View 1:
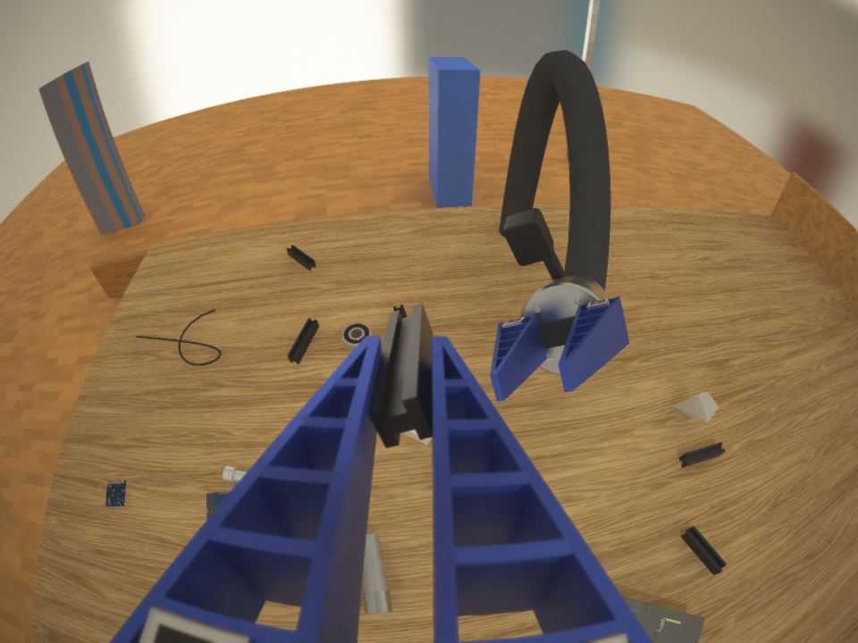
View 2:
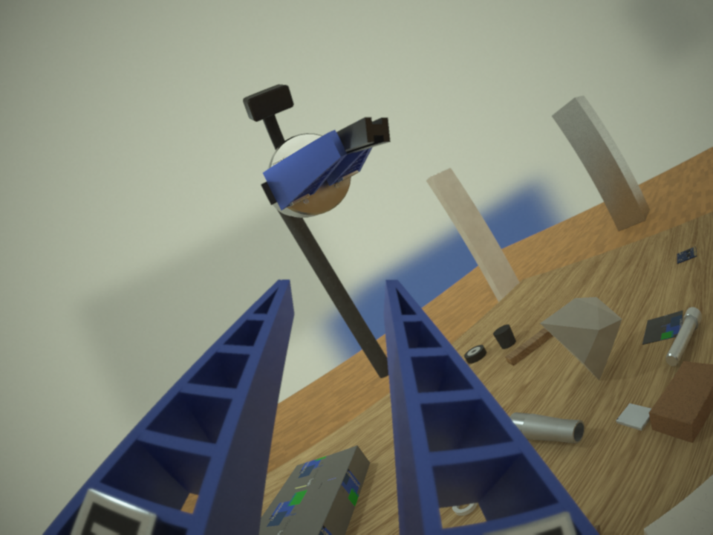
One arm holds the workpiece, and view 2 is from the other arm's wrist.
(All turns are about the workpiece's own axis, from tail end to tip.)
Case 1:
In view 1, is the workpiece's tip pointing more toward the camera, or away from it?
Away
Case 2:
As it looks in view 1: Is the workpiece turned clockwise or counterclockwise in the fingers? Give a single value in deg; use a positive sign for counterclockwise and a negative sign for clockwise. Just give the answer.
19
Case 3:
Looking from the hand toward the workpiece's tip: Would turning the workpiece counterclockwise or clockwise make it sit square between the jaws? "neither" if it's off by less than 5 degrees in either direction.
Clockwise
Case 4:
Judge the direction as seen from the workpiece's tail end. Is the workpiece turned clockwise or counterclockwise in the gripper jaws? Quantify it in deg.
Counterclockwise, 19 degrees
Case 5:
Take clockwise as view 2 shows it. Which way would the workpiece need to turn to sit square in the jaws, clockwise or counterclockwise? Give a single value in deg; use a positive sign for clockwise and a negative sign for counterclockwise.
-19
